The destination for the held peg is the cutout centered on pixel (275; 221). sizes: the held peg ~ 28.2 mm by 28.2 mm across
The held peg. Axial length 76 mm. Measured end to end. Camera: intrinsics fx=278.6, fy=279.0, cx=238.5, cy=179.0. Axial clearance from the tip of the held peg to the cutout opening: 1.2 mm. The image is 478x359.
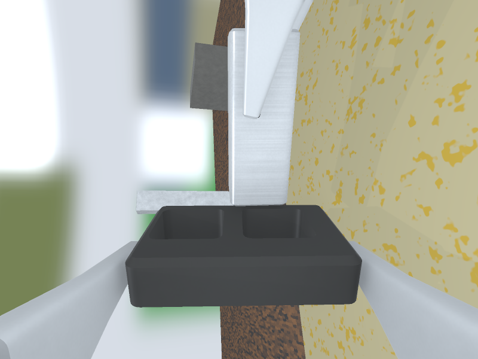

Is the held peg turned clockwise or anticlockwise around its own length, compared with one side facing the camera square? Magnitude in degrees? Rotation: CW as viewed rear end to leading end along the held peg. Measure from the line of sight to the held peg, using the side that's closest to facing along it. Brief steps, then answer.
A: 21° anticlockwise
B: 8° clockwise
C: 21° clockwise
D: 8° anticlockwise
Across its leading end, its midline runs from [231, 195] to [279, 193]
Square to the camera, that would run from [231, 193] to [280, 195]
So it's rolled about 8° anticlockwise
Final answer: D

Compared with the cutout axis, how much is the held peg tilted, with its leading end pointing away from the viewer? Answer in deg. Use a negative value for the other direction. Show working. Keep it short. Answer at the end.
If it were straight, the held peg would be seen about 70° from end-on
It's seen about 65° from end-on
Its rear end leans 70 - 65 = 5° toward the viewer, so its leading end points away from the viewer
Final answer: +5

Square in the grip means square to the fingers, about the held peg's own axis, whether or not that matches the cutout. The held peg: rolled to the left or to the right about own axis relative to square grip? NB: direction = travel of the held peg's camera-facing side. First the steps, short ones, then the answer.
Across its leading end, its midline runs from [231, 195] to [279, 193]
Square in the fingers, that would run from [232, 192] to [280, 196]
So it's rolled about 15° to the right
Final answer: right

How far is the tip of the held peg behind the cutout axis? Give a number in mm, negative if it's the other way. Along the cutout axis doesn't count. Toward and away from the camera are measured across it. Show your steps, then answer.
Leading end at [255, 194], cutout at [275, 221]
Gap along the axis ≈ 1.2 mm
Pushed straight in, it lands at [255, 196]
Its miss has a component of 24.0 px away from the viewer
Scale that way ≈ 0.8 px/mm
Offset = 24.0 / 0.8 = 30.0 mm
Final answer: +30.0

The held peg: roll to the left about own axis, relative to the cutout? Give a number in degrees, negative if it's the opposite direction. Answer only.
-3
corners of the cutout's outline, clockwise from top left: [241, 208], [300, 208], [318, 237], [243, 238]
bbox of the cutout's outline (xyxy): [241, 208, 318, 238]
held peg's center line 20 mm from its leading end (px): [257, 158]
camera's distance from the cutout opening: 12.1 cm
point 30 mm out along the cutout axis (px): [278, 152]
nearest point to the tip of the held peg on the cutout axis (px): [275, 219]
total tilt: 5°
